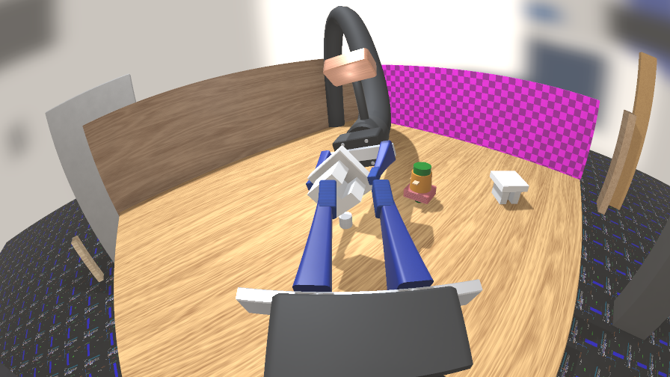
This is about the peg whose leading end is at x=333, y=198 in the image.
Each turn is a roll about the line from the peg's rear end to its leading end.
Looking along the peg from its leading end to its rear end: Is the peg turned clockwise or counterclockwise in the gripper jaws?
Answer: Counterclockwise
